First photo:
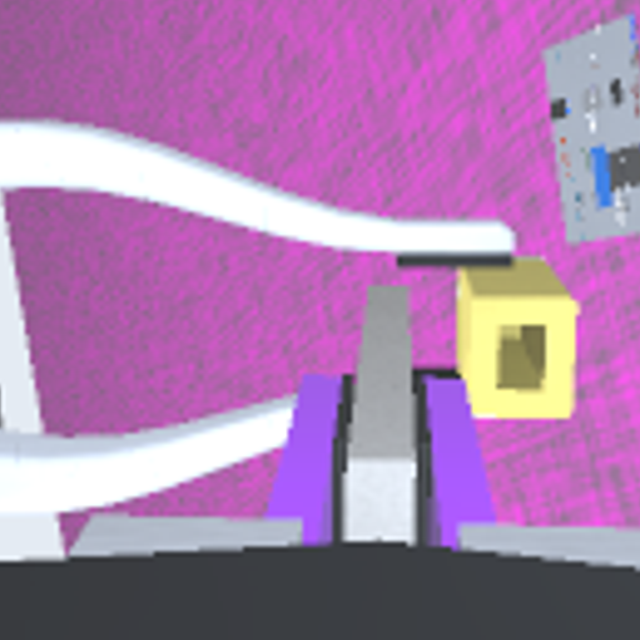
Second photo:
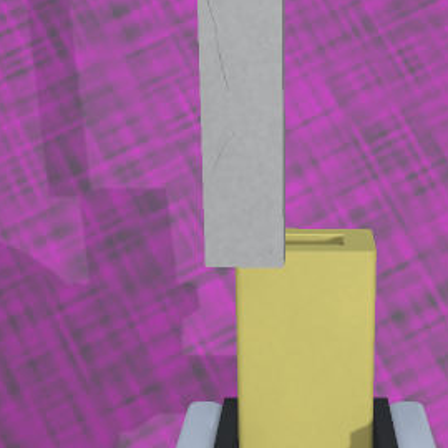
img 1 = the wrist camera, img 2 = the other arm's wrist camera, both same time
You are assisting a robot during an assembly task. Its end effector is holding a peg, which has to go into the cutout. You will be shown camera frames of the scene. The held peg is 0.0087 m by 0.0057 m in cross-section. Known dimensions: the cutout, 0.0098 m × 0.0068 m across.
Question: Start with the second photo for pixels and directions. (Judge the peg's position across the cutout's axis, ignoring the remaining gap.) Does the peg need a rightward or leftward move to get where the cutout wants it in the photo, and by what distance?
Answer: Rightward, 7.4 mm
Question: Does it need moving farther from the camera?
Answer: Yes.
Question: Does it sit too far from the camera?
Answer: No.
